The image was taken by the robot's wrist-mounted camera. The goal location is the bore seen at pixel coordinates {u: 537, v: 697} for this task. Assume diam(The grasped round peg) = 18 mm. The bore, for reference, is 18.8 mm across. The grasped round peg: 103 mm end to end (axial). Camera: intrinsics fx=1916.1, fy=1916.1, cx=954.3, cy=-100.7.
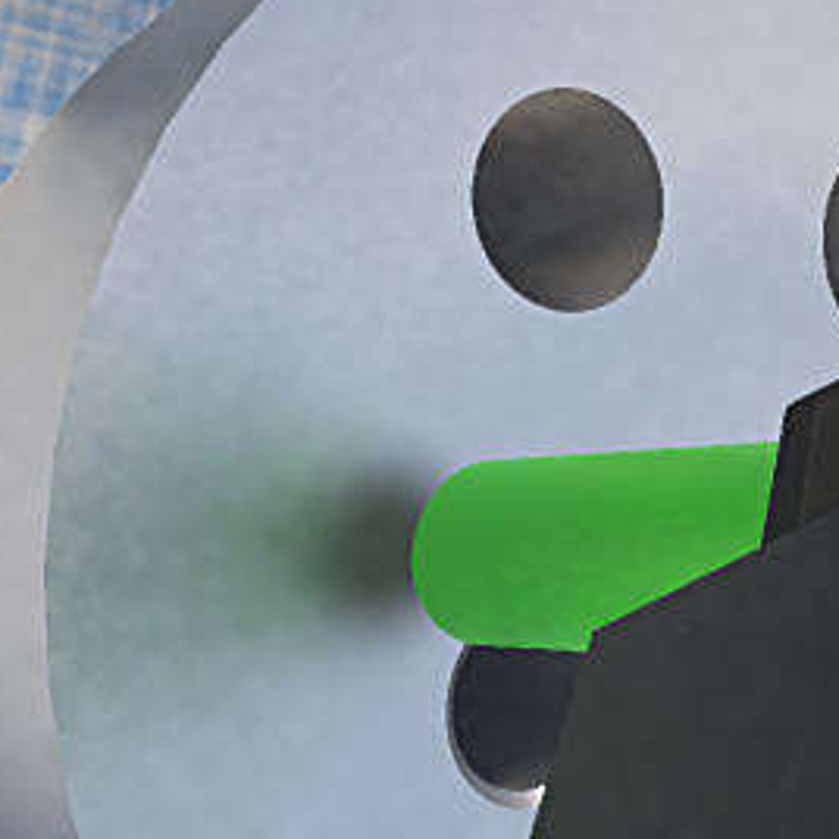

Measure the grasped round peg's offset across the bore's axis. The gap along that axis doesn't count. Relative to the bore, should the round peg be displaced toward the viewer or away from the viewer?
Away from the viewer
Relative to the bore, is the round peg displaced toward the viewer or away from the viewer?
Toward the viewer
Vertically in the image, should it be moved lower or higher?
Lower
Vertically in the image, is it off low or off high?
High
